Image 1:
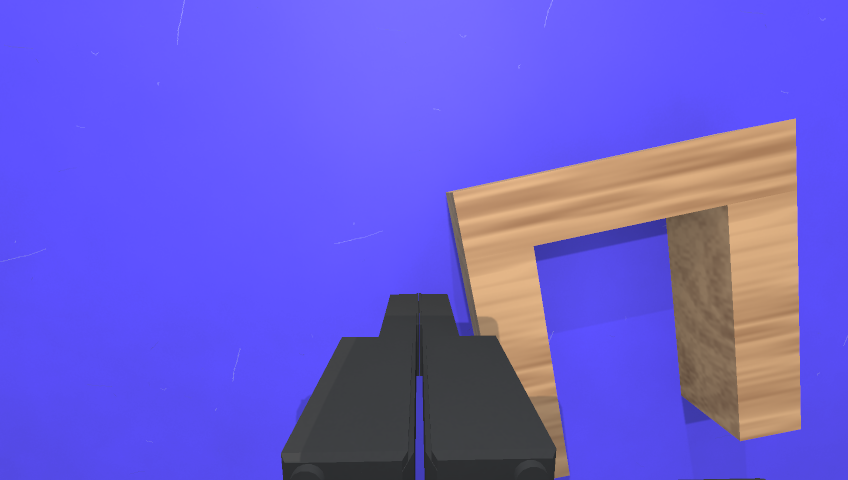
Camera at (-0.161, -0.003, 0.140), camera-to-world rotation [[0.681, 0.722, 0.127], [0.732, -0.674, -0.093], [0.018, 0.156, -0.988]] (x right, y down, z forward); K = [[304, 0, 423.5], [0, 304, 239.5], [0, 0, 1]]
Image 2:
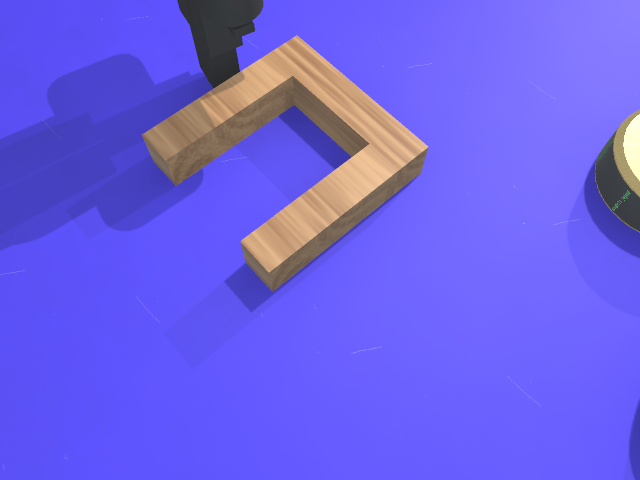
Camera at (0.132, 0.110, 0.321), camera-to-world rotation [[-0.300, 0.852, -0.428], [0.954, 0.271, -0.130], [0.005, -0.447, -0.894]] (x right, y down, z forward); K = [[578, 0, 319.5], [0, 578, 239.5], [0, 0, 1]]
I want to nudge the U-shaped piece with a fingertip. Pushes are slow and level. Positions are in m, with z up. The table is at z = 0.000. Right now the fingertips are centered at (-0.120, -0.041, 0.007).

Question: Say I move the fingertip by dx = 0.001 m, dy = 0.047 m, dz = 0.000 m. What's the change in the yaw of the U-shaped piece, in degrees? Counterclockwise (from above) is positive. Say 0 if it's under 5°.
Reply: -14
